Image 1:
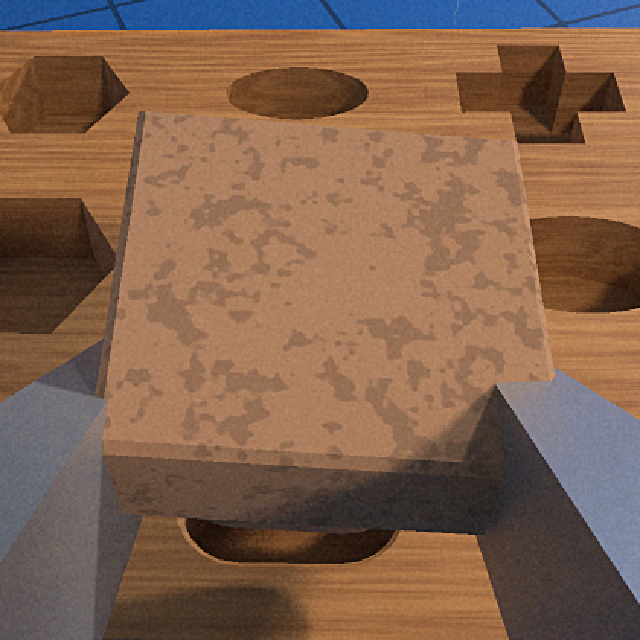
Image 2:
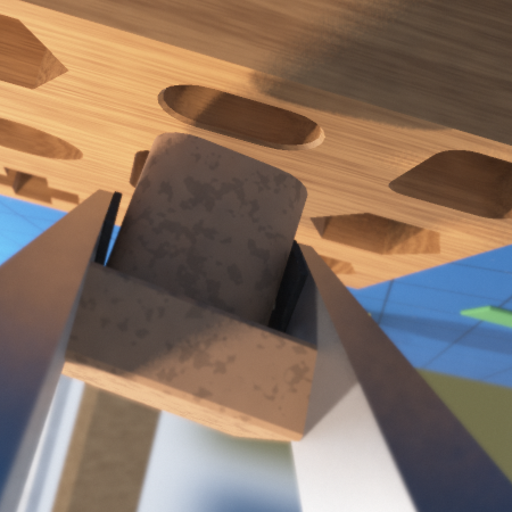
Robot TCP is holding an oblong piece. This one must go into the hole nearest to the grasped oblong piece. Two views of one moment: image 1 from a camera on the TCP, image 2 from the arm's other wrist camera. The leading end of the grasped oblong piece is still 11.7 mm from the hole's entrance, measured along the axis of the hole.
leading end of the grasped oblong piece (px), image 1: x=289, y=473
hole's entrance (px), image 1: x=290, y=505
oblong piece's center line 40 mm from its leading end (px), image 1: x=323, y=311
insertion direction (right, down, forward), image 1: [0.02, 0.64, 0.77]
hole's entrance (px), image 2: x=240, y=119
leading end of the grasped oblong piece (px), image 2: x=230, y=170
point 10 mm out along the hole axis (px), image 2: x=230, y=165
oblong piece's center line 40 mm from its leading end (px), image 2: x=164, y=360
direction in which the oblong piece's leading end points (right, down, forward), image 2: [0.32, -0.91, 0.27]
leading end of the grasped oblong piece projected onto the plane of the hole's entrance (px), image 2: x=242, y=117
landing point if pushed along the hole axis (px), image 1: x=290, y=513
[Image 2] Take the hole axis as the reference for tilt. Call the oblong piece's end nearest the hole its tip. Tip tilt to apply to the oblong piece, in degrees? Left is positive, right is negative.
+6°
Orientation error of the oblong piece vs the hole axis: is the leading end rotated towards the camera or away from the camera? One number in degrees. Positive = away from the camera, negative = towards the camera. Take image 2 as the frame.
5
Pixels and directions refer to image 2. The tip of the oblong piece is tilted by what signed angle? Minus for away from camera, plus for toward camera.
-5°
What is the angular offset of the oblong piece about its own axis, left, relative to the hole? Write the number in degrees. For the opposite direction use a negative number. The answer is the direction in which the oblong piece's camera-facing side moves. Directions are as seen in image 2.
0
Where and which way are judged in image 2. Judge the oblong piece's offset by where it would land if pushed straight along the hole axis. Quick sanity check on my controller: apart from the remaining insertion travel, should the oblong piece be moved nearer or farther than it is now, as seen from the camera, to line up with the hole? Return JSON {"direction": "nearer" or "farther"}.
{"direction": "farther"}
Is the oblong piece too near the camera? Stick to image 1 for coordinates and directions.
Yes
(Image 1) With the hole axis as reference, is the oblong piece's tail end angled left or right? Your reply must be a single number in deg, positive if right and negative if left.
6
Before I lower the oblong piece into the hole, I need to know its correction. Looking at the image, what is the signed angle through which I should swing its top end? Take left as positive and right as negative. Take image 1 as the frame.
6°
